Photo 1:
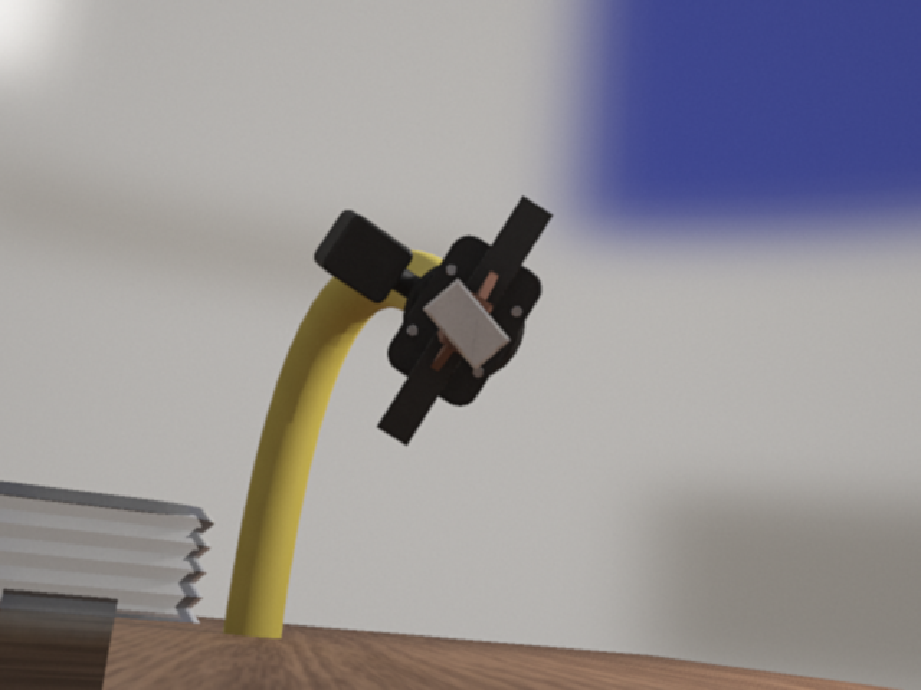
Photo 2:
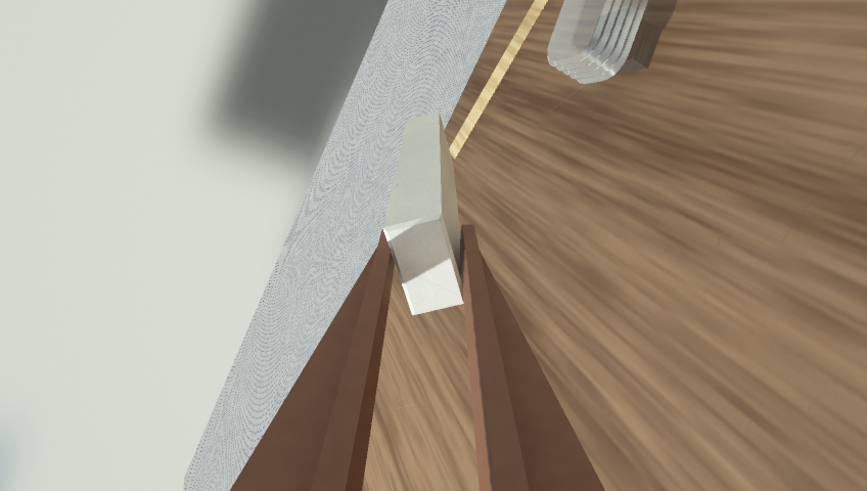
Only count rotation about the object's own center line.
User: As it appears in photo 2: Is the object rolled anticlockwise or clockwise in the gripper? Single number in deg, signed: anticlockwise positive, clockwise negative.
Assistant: +17

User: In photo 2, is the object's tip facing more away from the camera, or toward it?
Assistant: away

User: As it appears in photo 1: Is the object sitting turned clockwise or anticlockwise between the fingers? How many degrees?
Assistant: clockwise, 17 degrees

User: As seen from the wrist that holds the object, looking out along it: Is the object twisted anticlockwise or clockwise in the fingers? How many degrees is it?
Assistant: anticlockwise, 17 degrees

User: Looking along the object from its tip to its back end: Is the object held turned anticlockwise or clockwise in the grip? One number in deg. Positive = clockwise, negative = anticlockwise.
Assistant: +17
